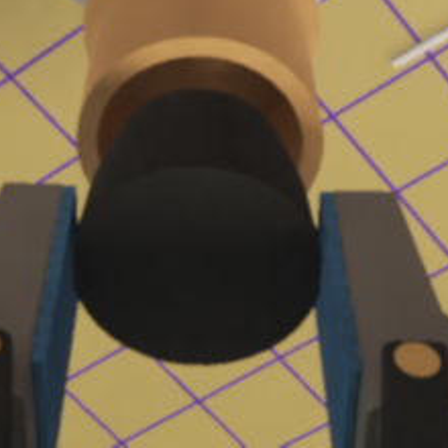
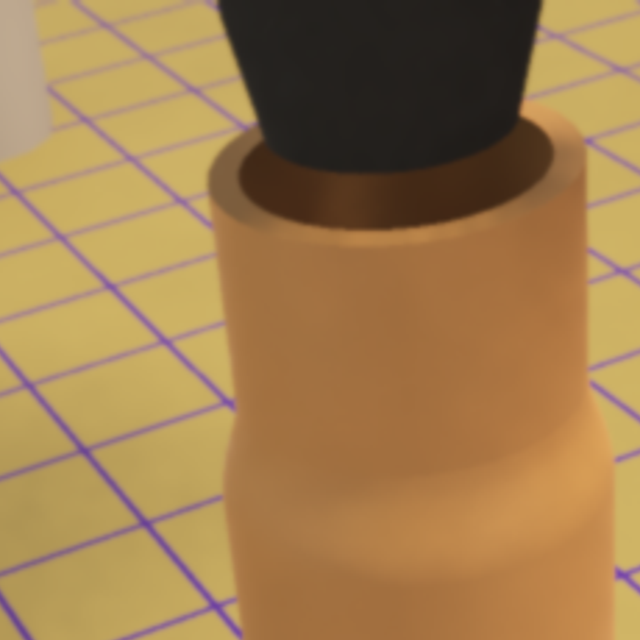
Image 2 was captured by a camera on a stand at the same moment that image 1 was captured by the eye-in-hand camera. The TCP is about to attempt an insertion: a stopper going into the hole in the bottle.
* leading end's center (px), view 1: [198, 161]
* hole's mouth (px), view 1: [199, 145]
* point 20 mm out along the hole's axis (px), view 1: [198, 232]
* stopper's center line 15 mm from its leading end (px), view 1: [196, 227]
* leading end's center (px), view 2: [390, 120]
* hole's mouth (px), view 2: [395, 160]
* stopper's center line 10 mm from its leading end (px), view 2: [383, 17]
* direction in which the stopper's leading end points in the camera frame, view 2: [0.10, 0.79, 0.60]
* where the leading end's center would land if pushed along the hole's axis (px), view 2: [393, 160]
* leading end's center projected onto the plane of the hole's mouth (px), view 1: [198, 144]

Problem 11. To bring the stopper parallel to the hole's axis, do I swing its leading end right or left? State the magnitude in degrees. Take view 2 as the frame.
0°

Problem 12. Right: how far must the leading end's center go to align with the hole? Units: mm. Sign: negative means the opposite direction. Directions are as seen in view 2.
0.1

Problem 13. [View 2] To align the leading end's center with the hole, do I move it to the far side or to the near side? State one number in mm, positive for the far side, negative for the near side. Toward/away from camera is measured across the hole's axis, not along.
-0.1
